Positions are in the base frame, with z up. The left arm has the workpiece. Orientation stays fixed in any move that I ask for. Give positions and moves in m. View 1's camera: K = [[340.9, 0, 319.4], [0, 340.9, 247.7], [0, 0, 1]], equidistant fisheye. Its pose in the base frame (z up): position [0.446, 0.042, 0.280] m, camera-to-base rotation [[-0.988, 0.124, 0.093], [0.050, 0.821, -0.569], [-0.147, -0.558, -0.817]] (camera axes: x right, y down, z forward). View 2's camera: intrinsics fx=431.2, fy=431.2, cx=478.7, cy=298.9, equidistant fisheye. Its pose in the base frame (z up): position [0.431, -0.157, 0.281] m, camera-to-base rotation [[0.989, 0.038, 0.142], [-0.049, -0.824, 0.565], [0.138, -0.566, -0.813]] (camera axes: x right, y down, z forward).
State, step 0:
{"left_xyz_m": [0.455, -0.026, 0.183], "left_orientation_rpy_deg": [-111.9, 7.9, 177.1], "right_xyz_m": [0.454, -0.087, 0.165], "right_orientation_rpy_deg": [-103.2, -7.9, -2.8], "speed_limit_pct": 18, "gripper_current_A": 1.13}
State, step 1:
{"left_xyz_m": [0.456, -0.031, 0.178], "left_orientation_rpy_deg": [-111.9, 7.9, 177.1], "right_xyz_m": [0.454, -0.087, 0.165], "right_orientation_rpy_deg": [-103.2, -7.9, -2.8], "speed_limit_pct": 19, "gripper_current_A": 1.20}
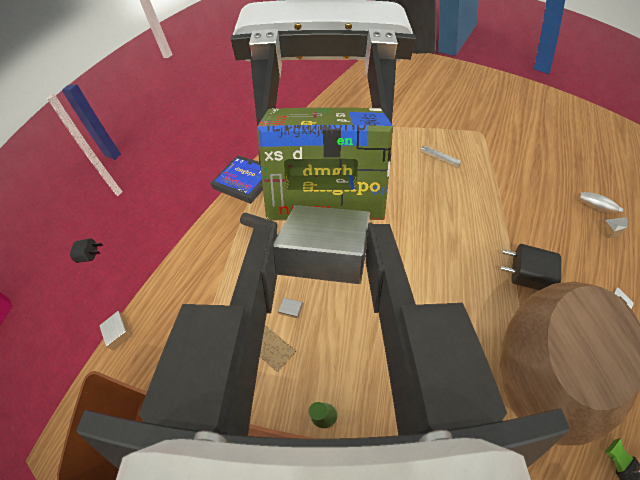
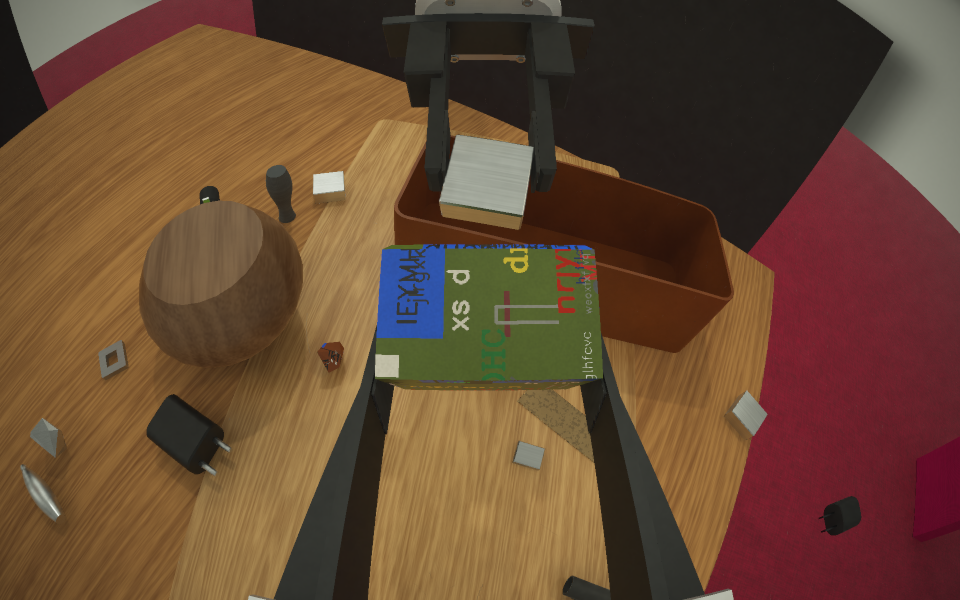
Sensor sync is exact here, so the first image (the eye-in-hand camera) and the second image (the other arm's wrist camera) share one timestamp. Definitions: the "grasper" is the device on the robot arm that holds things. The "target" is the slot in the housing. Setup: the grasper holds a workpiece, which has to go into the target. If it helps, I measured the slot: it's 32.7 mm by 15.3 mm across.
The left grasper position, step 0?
[0.455, -0.026, 0.183]

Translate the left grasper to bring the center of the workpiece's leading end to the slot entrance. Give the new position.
[0.459, -0.057, 0.180]
